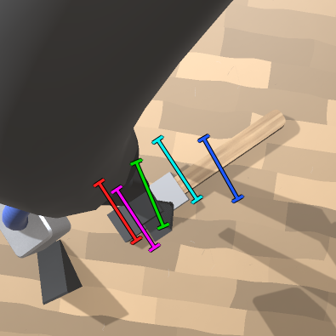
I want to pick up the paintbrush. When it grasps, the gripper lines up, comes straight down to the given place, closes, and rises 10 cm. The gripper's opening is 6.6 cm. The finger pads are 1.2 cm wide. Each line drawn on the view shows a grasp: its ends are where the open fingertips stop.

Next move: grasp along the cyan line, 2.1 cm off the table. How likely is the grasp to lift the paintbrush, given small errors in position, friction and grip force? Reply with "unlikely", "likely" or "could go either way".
unlikely
